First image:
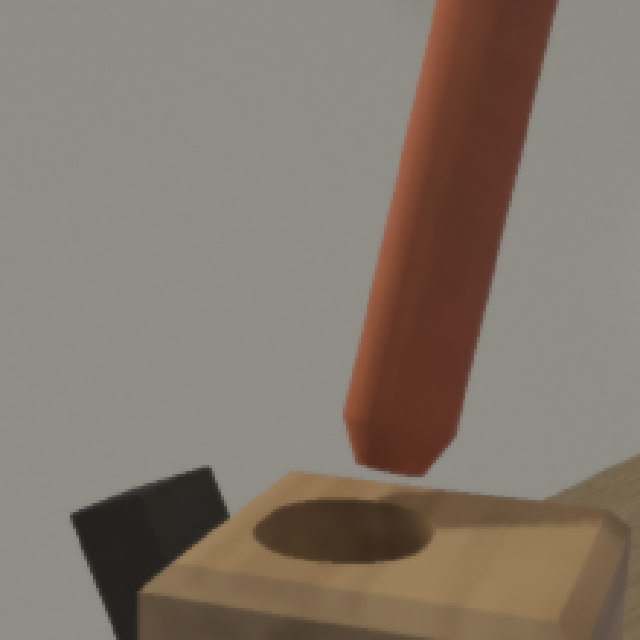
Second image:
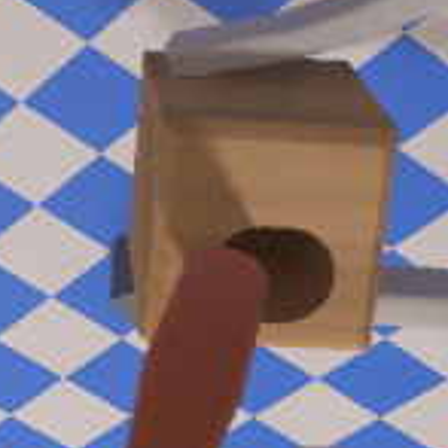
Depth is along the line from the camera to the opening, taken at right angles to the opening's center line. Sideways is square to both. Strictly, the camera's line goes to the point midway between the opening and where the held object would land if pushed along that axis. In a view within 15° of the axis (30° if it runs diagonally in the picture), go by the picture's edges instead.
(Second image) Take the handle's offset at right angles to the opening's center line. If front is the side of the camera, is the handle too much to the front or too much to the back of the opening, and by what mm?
Too much to the front, 4.4 mm.

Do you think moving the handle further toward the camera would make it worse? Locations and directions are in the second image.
Yes

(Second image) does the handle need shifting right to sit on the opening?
yes

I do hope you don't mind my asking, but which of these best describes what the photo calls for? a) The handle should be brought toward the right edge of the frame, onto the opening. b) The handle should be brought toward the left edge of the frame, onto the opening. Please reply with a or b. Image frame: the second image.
a

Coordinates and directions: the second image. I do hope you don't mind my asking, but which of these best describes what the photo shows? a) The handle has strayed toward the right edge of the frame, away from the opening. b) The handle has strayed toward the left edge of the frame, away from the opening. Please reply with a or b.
b

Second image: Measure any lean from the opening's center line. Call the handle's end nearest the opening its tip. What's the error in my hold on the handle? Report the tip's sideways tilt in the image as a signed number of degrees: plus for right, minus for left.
8.9°

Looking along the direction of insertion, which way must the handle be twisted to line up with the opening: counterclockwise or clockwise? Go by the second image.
counterclockwise

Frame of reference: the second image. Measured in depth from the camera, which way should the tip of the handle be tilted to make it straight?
Toward the camera

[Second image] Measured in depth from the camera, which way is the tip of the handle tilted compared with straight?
Away from the camera
